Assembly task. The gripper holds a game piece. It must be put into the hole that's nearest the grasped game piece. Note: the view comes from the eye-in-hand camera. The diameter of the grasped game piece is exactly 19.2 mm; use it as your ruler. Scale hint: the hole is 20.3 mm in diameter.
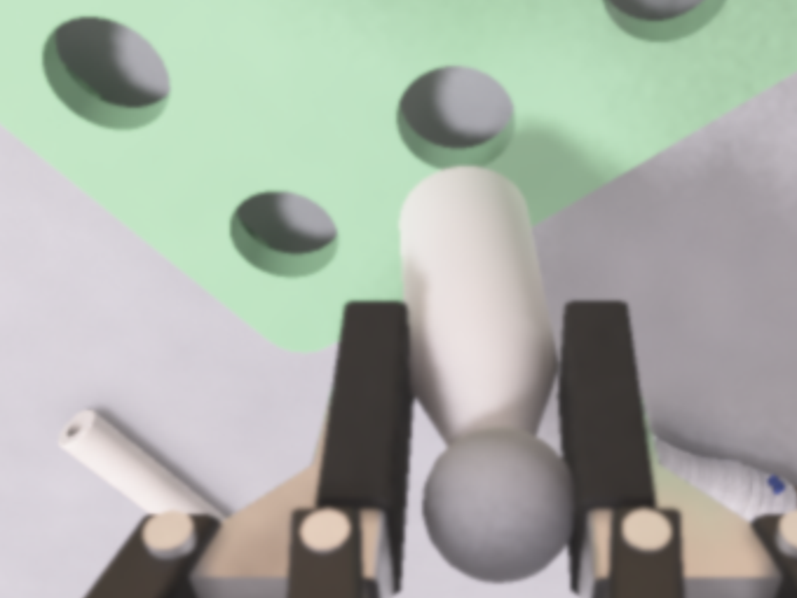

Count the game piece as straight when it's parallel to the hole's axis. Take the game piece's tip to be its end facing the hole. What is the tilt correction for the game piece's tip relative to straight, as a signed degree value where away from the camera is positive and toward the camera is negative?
-2°
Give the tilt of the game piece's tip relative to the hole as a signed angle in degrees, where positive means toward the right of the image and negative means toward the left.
-5°
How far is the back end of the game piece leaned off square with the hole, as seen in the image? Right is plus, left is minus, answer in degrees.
5°
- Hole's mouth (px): (456, 120)
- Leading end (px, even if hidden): (464, 220)
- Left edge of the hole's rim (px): (396, 118)
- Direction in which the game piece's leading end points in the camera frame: [-0.09, -0.70, 0.71]
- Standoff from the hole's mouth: 28.0 mm
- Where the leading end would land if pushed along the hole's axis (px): (466, 120)
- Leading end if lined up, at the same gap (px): (452, 221)
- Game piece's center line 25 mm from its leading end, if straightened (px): (461, 334)
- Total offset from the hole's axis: 1.8 mm
